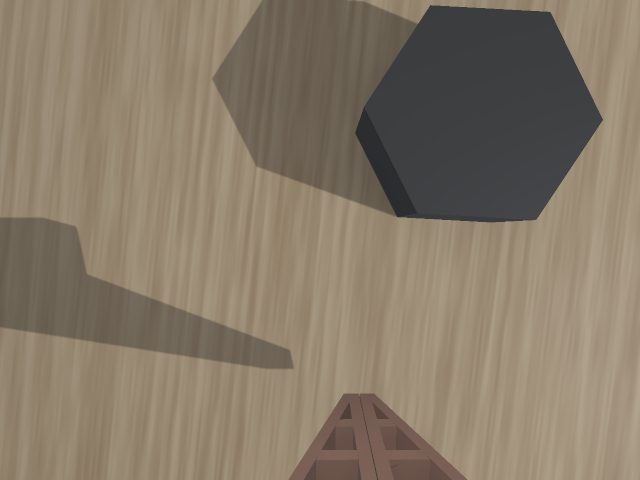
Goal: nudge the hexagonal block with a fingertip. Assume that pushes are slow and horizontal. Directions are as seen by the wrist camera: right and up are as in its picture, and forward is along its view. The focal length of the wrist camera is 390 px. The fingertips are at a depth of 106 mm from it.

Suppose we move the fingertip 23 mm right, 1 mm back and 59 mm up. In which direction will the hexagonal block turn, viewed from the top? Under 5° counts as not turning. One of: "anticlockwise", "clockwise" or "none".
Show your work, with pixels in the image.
The push goes from (358, 402) to (444, 183).
In the image, it goes mostly up.
The center of mass is at (464, 127).
The push's line passes through the center of mass.
Pushing up, through the center of mass, slides it with almost no turn.
Answer: none

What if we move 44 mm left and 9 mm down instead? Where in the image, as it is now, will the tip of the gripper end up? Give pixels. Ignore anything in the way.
(195, 437)
